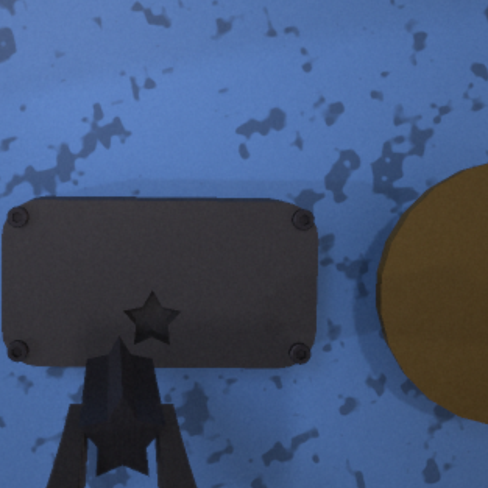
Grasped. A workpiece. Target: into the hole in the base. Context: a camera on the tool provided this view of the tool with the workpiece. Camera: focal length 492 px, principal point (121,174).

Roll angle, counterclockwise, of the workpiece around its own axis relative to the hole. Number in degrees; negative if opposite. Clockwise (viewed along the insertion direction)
1

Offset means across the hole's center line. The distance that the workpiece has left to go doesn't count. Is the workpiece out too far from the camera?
Yes

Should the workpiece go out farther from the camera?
No

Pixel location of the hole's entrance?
(152,320)

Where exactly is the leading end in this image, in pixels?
(119,369)

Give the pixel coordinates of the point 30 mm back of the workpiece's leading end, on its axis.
(122,429)

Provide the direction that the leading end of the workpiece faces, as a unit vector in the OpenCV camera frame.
[-0.02, -0.04, 1.00]

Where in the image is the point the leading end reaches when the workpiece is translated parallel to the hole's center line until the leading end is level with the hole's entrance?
(119,337)
